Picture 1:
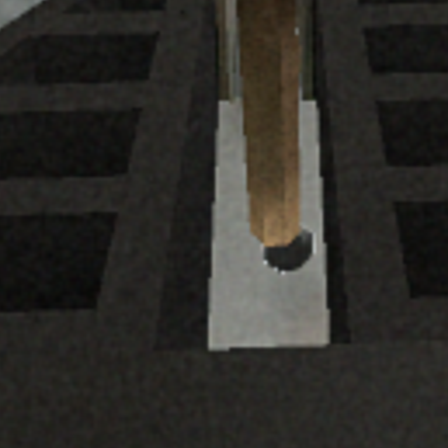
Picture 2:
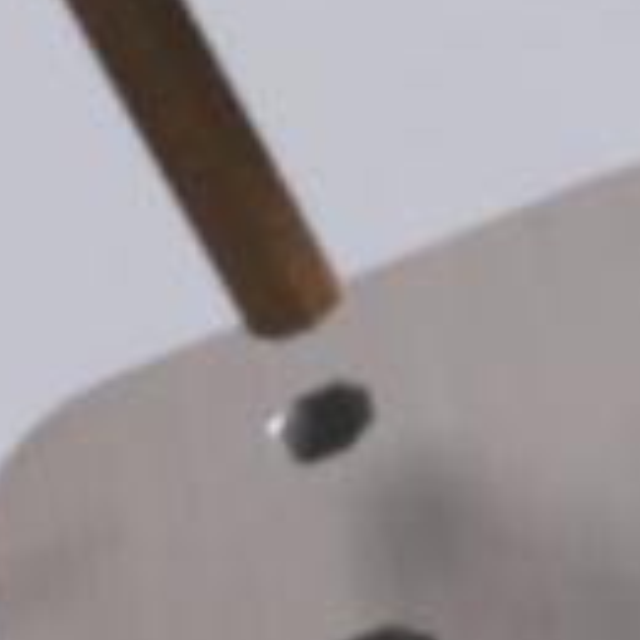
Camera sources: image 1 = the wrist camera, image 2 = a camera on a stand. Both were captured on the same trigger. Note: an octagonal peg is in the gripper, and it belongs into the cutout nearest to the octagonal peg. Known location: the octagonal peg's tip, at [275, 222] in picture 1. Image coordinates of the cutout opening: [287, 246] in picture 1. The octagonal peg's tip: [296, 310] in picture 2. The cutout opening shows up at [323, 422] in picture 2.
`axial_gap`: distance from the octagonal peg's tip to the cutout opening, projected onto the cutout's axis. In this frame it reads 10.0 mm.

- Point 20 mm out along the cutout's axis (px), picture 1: [260, 162]
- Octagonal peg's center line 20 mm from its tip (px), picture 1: [271, 131]
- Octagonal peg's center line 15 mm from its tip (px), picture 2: [201, 139]
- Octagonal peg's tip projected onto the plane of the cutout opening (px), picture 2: [356, 409]
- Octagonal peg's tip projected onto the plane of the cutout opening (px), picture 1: [288, 263]
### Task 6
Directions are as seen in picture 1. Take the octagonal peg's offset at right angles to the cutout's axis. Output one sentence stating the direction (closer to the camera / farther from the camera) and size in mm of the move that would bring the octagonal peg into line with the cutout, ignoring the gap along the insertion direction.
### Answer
Move it 2.5 mm farther from the camera.
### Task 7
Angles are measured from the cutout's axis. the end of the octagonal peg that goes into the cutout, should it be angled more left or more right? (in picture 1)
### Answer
right
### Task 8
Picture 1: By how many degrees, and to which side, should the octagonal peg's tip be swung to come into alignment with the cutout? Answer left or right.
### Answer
9 degrees, right
